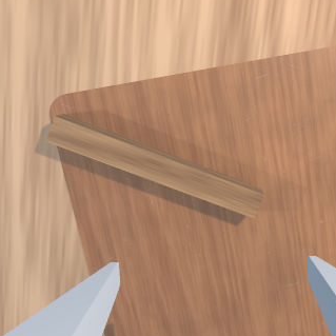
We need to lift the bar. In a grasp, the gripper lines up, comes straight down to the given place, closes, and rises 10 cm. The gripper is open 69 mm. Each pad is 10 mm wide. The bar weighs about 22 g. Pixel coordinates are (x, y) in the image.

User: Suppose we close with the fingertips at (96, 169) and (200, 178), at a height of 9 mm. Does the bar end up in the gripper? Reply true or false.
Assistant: false
